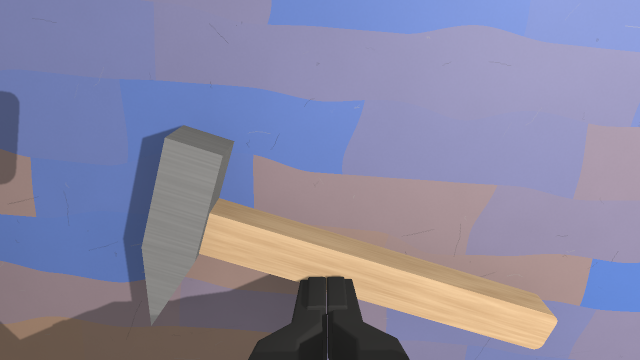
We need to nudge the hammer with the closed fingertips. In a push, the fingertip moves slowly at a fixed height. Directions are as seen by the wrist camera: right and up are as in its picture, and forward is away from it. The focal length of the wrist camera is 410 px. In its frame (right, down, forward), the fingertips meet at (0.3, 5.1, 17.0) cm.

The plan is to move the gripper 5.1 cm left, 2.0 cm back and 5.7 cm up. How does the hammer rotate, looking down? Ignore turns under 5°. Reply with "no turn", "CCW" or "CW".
CCW

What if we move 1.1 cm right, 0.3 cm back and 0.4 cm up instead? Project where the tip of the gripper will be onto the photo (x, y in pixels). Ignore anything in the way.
(352, 293)
